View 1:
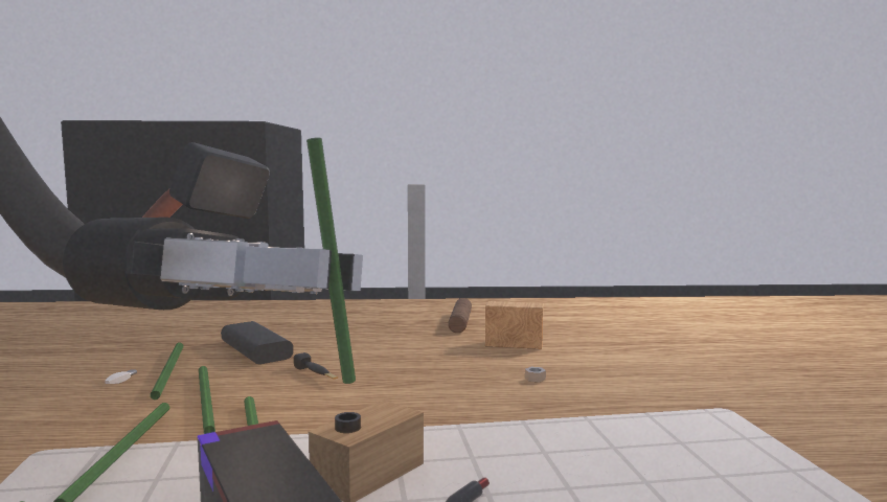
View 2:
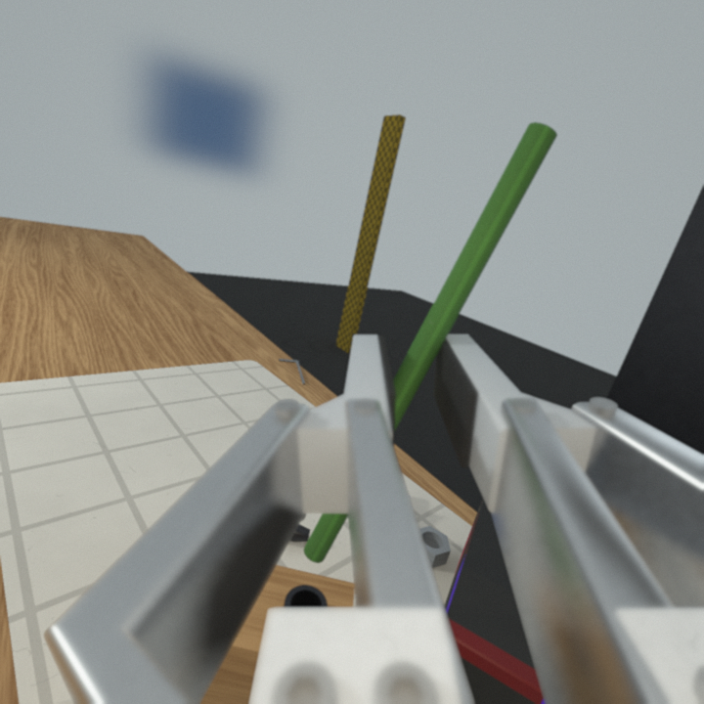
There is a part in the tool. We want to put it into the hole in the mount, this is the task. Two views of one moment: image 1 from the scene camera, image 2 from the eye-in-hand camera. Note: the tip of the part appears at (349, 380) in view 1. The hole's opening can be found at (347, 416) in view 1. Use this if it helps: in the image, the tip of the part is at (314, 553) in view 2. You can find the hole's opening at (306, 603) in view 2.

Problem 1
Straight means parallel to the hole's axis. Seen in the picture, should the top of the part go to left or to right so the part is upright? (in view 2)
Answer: left

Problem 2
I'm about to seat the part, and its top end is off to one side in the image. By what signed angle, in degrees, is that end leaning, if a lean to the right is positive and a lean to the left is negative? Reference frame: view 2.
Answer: 13°

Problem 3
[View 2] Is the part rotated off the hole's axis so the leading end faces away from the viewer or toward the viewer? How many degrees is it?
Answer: toward, 6°

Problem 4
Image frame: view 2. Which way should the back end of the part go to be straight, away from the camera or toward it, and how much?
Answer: Toward the camera, 6 degrees.

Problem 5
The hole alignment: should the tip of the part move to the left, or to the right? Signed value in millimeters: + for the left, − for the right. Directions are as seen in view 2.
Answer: -1

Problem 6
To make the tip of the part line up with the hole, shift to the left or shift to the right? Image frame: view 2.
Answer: right

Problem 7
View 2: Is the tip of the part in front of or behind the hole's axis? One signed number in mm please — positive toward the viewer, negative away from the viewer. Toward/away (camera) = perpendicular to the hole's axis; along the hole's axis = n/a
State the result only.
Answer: -1

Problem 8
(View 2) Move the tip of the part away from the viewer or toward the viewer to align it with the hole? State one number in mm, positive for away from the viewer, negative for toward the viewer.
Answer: -1
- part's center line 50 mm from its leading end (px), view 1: (338, 304)
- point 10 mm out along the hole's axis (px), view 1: (347, 400)
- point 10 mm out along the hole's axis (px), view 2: (311, 582)
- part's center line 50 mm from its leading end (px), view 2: (380, 430)
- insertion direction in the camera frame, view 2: [-0.21, 0.93, 0.31]
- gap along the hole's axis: 22 mm
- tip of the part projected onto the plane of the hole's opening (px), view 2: (303, 601)
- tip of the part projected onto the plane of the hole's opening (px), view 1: (349, 416)

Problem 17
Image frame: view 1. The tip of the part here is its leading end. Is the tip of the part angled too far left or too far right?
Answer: Too far right

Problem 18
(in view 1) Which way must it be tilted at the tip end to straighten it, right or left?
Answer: left
